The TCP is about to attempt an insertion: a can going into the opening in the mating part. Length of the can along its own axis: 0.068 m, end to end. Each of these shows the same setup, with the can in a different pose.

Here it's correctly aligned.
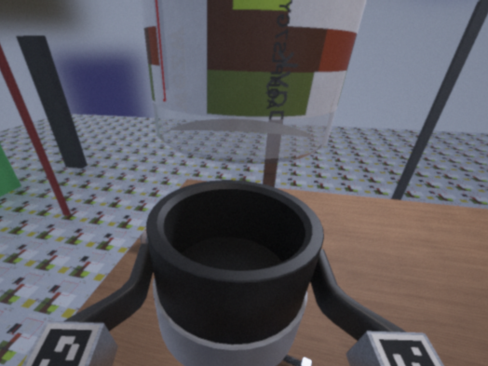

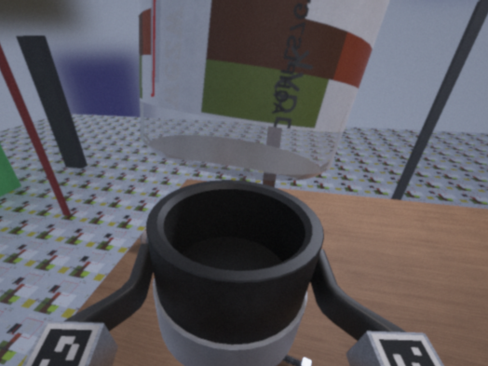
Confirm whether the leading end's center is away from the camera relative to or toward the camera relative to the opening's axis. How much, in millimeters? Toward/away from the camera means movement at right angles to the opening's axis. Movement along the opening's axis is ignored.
Toward, 10.4 mm

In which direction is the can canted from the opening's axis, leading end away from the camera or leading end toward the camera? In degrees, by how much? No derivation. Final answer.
Toward, 7°

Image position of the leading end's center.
(234, 152)

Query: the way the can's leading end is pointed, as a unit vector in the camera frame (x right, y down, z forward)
[-0.13, 0.87, 0.47]

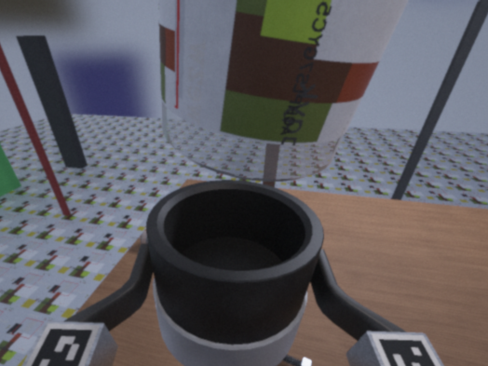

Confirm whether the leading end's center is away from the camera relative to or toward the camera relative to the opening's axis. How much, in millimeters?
Toward, 1.4 mm

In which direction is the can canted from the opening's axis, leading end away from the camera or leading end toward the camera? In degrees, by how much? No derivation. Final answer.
Away, 7°

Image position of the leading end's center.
(246, 139)

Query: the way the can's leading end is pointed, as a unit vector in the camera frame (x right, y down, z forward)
[-0.12, 0.73, 0.67]

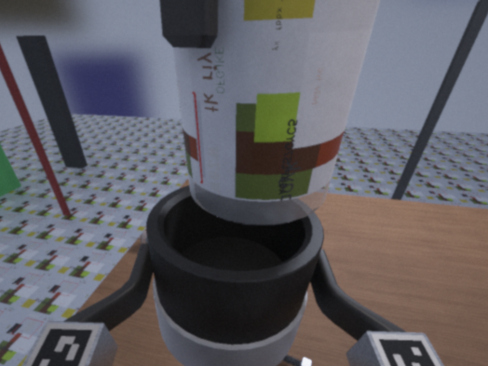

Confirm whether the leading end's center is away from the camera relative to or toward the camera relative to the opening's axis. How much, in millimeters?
Away, 9.1 mm

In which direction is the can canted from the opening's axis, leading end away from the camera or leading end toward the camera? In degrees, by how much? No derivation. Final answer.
Away, 4°

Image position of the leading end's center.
(255, 187)

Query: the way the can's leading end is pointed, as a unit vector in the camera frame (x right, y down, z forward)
[0.04, 0.78, 0.62]

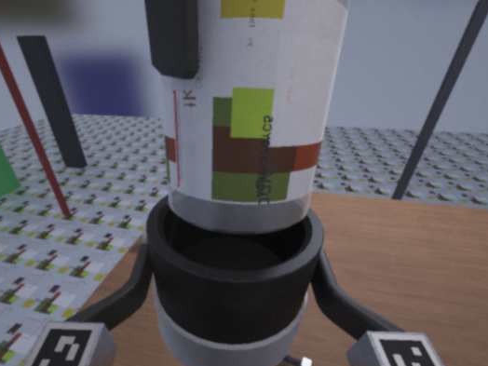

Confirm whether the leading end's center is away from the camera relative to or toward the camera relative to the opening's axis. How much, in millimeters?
Away, 2.6 mm

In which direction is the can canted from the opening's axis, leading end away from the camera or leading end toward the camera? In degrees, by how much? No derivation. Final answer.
Toward, 9°

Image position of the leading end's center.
(237, 204)

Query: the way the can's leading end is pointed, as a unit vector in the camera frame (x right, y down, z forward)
[-0.03, 0.90, 0.44]

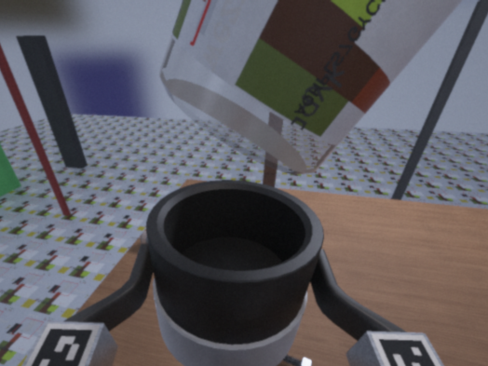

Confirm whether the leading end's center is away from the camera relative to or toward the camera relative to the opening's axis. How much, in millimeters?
Toward, 2.7 mm

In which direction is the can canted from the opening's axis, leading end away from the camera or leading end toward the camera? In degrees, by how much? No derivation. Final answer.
Away, 1°

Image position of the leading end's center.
(240, 123)

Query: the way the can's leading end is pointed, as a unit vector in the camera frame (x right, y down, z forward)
[-0.47, 0.69, 0.55]
